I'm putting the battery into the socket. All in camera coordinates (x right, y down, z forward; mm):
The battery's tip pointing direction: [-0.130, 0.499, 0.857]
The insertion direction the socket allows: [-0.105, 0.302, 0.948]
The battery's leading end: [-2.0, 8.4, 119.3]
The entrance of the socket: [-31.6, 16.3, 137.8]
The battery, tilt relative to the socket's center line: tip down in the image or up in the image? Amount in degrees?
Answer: Down, 12°
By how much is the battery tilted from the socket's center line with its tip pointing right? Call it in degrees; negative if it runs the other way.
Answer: -2
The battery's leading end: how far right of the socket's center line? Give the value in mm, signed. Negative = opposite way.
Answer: 27
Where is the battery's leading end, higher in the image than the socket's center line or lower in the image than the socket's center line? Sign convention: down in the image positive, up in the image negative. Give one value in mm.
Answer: -2
